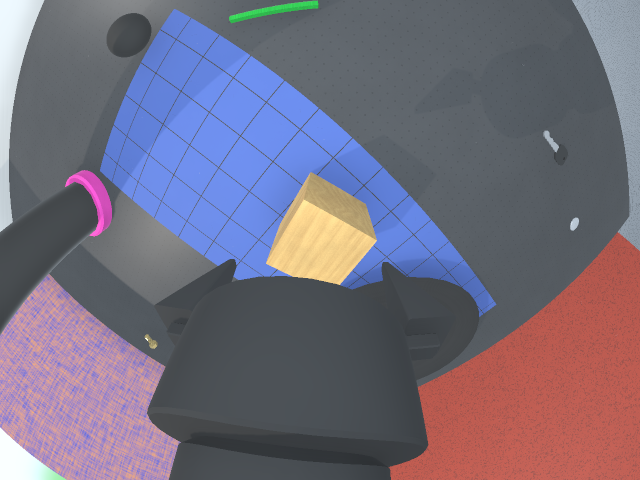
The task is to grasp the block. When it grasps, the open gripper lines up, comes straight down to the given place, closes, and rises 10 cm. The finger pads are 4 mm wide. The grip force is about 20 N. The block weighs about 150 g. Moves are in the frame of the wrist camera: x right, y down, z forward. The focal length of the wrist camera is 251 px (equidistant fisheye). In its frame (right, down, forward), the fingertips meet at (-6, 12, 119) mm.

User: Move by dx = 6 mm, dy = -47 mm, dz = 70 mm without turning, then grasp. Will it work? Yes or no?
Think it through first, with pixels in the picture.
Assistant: Open fingertips: (273, 194) and (366, 195)
Their height above the table: 39 mm
Way in: clear.
The fingers overlap it by 27 mm from their tips.
They meet a corner or a slope.
That's too steep for friction to hold.
Answer: No

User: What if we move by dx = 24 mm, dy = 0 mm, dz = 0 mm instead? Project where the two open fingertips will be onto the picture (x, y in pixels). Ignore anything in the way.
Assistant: (282, 263) and (427, 264)

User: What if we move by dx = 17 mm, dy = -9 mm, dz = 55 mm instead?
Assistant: (284, 243) and (386, 245)
